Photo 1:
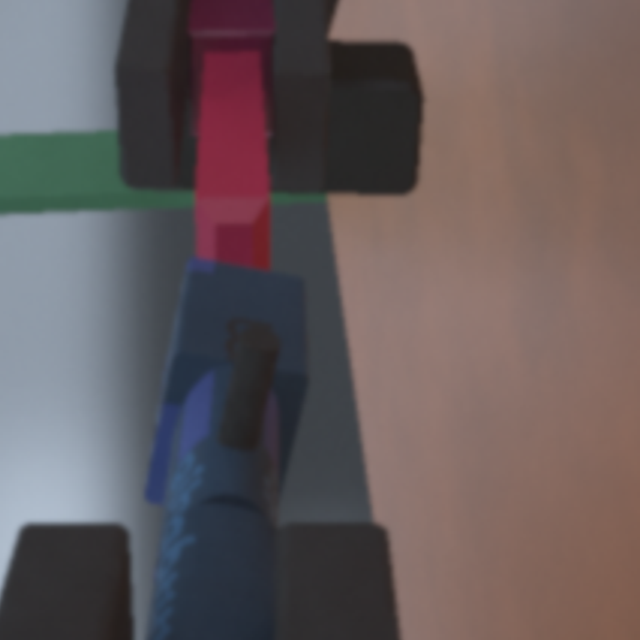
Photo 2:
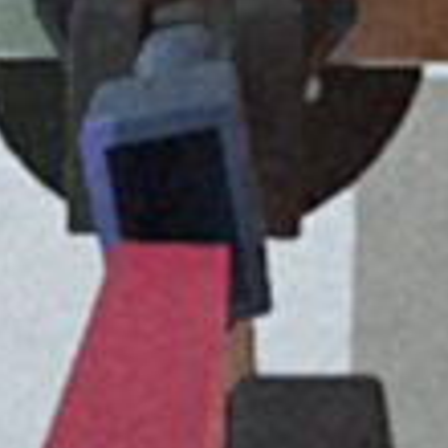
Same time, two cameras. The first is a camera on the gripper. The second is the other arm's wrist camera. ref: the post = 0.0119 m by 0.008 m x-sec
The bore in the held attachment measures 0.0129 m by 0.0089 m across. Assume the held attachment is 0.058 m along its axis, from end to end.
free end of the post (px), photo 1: [233, 257]
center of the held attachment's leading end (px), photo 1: [232, 333]
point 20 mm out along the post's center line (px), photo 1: [233, 373]
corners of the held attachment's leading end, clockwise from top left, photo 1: [188, 253], [307, 276], [275, 409], [160, 389]
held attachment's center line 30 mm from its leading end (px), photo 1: [216, 562]
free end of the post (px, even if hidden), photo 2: [170, 322]
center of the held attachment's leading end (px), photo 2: [176, 222]
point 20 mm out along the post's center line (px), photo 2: [188, 236]
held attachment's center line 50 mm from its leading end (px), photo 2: [188, 84]
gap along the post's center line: 6.4 mm
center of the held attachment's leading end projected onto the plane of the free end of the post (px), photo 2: [170, 249]
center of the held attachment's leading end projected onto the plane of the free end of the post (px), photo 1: [232, 298]
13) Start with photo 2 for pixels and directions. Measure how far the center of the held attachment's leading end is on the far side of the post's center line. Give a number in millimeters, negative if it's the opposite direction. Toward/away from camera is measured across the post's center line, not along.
-4.9
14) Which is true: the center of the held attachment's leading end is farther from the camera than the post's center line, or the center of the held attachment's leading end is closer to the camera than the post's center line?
closer
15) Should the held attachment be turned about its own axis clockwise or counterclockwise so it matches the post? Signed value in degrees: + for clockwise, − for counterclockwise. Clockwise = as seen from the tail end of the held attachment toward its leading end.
-12
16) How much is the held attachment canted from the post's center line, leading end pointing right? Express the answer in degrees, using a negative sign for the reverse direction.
3
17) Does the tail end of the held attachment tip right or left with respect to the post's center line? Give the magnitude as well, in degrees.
left, 3°
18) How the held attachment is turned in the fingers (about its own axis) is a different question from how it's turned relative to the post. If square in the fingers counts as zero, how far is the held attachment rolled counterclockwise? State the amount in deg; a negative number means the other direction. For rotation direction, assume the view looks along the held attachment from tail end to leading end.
-12
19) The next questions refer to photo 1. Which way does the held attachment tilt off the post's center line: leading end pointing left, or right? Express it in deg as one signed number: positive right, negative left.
3
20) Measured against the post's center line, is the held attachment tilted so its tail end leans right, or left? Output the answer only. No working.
left
